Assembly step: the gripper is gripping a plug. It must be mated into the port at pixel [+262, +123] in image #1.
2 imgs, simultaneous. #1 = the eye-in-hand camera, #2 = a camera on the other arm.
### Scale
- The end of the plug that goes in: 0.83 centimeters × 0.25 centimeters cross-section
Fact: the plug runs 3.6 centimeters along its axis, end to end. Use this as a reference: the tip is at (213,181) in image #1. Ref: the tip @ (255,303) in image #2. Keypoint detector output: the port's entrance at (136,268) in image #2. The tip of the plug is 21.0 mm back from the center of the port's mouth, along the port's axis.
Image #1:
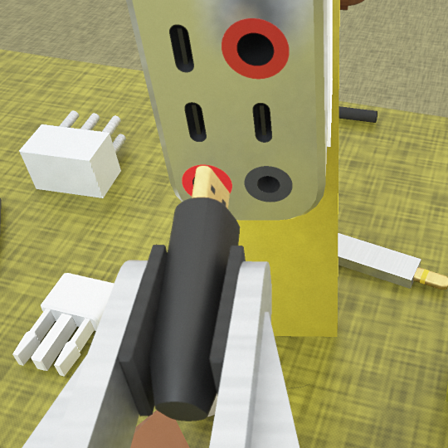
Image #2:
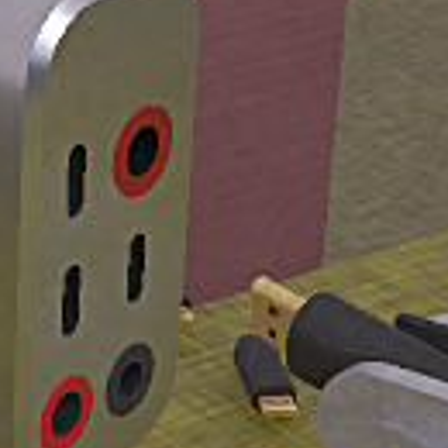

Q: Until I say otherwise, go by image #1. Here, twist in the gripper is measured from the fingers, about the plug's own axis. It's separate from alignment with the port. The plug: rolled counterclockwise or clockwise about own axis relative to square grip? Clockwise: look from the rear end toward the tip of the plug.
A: Counterclockwise
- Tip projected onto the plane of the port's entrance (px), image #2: (109,249)
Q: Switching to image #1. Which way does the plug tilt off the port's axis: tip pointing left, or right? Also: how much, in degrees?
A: 3° left
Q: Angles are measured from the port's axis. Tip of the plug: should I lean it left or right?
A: Right.
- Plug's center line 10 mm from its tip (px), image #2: (328,343)
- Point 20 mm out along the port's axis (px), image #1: (251,197)
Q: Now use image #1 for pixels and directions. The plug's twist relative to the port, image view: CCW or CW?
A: CCW
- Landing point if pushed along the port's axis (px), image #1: (230,103)
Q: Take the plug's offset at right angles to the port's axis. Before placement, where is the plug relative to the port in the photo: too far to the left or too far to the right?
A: It's too far to the left.
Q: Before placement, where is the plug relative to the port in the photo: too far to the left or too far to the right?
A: It's too far to the left.
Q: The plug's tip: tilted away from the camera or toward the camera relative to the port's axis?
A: Toward
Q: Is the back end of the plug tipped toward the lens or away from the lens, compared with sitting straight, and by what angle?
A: Away from the lens, 9°
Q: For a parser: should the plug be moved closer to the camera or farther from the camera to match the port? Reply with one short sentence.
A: It should be moved farther from the camera.
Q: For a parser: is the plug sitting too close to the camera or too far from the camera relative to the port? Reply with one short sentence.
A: It is too close to the camera.
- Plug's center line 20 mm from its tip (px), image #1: (197,294)
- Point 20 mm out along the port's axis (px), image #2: (273,319)
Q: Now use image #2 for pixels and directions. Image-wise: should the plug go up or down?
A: Down
